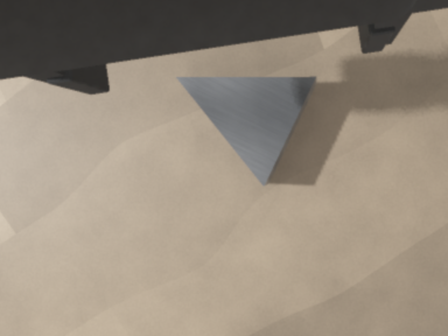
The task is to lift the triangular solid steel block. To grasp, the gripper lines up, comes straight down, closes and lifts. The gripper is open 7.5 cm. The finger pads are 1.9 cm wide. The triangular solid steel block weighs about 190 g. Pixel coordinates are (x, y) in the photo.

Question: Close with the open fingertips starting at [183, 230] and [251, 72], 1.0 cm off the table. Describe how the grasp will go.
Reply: A finger hits the triangular solid steel block on the way in.
